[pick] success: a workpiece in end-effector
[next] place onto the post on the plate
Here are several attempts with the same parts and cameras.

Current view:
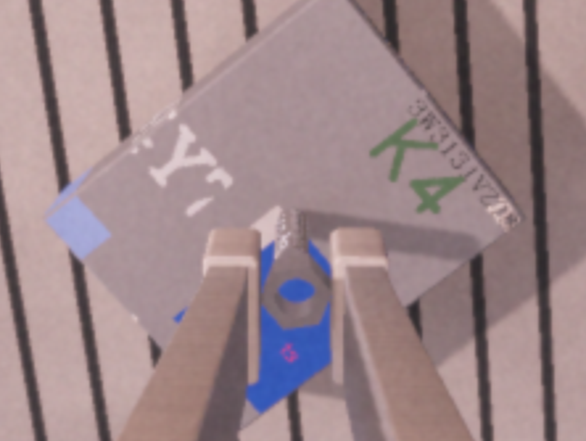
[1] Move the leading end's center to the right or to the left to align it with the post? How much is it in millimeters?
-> Left, 1.3 mm

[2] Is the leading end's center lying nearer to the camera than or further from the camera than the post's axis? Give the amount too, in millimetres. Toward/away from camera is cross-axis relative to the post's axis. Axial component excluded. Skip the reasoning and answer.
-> 0.0 mm

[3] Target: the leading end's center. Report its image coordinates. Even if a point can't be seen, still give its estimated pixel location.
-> (296, 283)

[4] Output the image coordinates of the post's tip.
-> (291, 263)

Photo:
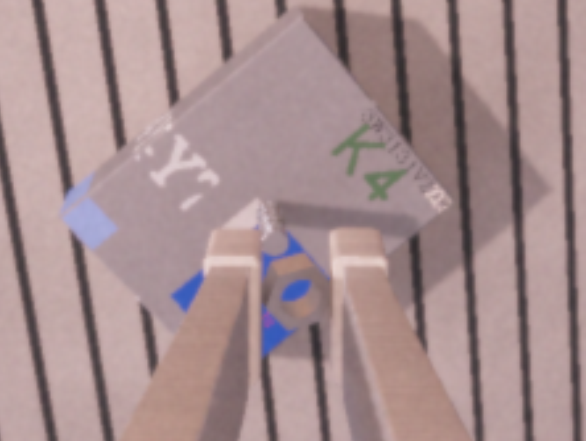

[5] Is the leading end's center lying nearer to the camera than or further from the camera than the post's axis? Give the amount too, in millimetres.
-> Nearer, 15.0 mm

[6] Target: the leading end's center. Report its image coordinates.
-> (291, 283)

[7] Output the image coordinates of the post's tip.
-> (275, 243)

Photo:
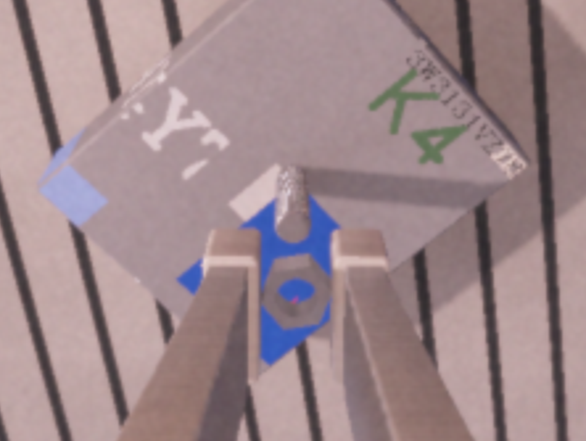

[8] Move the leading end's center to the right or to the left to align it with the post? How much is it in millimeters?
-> Left, 0.3 mm

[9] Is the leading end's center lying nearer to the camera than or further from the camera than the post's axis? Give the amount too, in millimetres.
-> Further, 8.5 mm

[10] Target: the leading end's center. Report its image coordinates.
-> (296, 283)

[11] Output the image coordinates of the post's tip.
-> (293, 227)

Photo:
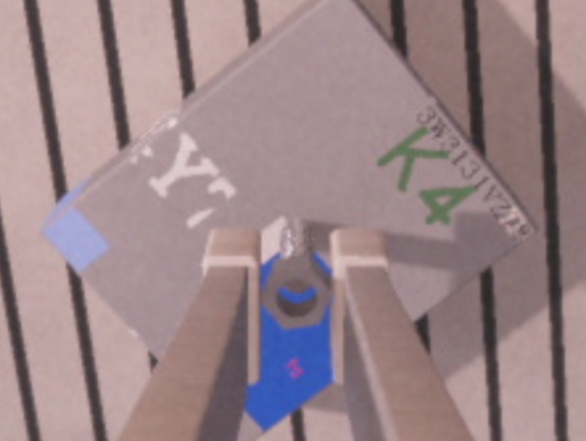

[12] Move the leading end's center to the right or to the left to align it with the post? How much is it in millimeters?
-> 0.0 mm

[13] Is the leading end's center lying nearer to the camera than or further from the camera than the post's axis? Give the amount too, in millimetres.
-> 0.0 mm

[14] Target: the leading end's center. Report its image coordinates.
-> (296, 283)

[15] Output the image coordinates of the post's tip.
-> (296, 277)

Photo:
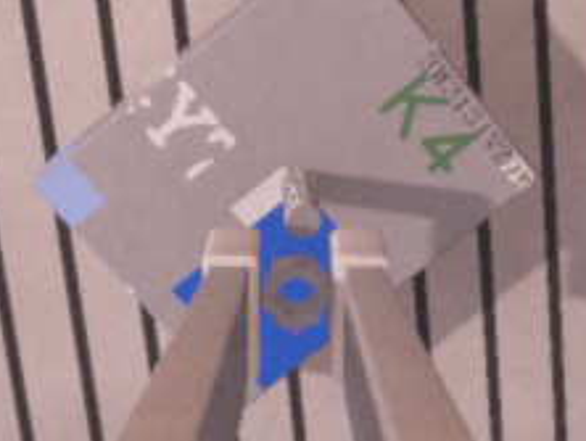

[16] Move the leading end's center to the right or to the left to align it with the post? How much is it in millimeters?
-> Right, 3.1 mm

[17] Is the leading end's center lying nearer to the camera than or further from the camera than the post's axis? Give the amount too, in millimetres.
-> Further, 13.0 mm

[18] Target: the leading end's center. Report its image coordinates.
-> (296, 283)

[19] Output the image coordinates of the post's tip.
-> (303, 221)

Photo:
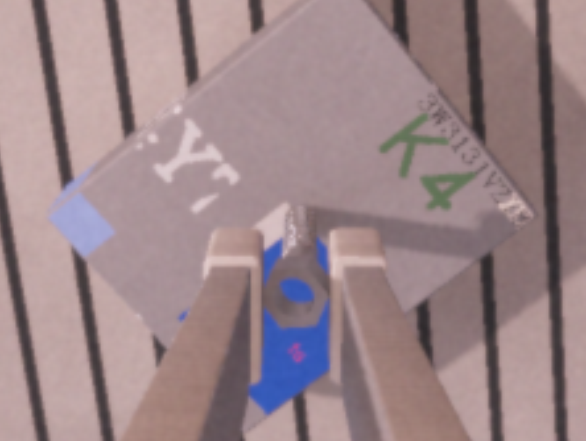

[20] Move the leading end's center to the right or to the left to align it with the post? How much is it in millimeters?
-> 0.0 mm

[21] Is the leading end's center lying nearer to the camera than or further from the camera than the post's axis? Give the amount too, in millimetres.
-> Further, 2.4 mm

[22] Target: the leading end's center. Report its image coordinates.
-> (299, 283)

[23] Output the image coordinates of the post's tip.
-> (300, 260)

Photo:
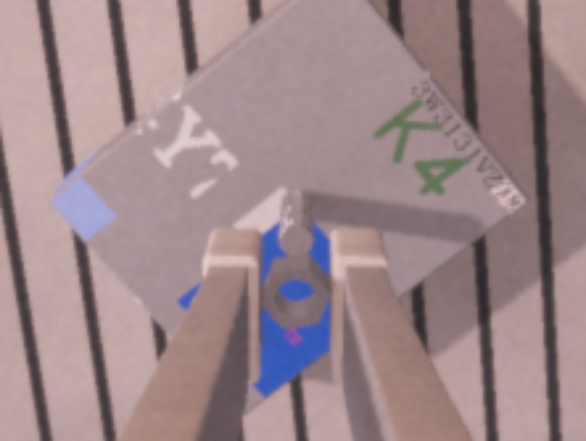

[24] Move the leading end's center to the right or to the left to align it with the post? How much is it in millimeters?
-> Left, 0.1 mm

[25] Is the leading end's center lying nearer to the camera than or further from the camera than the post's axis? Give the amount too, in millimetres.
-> Further, 4.6 mm

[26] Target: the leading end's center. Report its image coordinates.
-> (296, 282)

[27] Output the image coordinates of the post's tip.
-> (296, 240)

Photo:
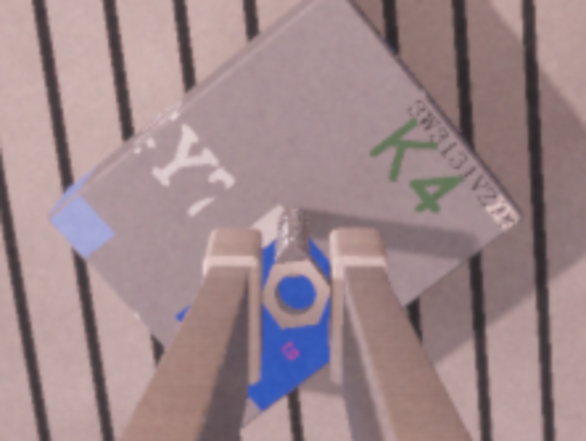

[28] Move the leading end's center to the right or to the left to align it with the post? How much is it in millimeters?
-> Left, 1.4 mm

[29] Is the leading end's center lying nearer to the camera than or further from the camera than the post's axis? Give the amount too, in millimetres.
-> Further, 0.1 mm

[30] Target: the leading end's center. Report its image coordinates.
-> (298, 288)

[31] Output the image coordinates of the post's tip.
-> (292, 261)
